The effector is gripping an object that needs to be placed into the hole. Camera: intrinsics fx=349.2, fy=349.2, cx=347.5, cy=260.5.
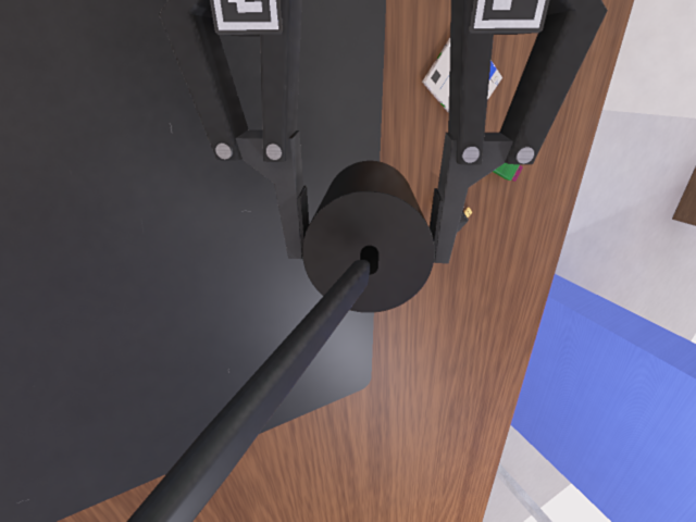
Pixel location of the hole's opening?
[369, 260]
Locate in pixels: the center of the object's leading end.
[364, 268]
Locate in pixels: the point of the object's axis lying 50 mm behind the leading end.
[263, 394]
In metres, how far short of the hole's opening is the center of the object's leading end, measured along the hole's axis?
0.015 m
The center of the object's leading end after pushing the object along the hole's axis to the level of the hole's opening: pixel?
[365, 249]
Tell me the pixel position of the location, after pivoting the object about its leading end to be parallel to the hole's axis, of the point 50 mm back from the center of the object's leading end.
[359, 399]
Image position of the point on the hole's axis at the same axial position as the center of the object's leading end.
[368, 281]
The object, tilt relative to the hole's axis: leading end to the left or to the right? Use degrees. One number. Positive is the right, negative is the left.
20.0
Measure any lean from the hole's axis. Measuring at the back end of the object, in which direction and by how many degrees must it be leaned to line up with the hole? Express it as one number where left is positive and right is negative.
-20.0°
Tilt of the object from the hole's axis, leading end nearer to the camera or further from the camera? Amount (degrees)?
Nearer, 4.0°
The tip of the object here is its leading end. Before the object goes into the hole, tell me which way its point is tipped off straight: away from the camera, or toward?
Toward
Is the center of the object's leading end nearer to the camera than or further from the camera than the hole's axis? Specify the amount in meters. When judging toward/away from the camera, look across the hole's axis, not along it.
Nearer, 0.004 m
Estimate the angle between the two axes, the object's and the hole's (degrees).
20.3°
